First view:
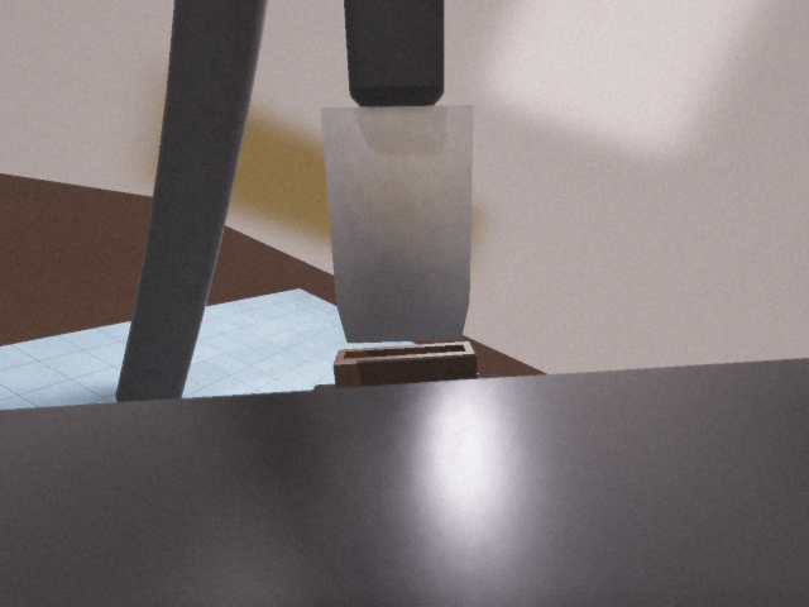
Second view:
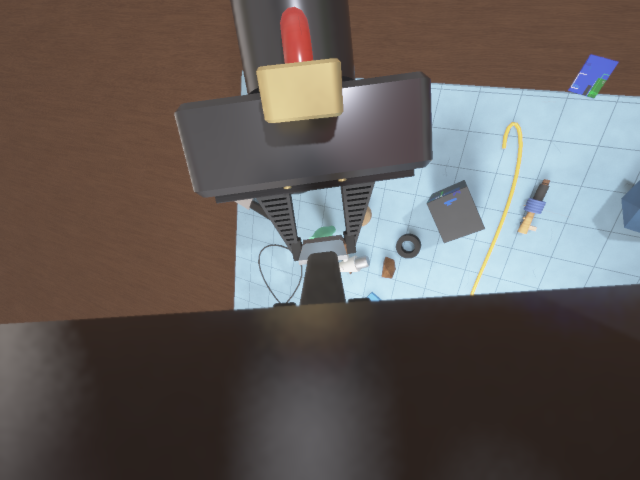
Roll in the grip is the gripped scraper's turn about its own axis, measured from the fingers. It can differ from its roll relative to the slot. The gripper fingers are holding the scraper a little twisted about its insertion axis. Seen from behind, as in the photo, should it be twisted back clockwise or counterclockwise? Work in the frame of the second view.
Clockwise
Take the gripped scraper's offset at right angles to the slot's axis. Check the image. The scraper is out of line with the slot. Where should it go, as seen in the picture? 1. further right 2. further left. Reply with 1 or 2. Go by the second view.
1
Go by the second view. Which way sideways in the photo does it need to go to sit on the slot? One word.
right
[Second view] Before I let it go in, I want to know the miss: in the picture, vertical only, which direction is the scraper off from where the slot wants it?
Up
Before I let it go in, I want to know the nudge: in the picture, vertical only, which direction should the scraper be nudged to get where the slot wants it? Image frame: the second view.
Down
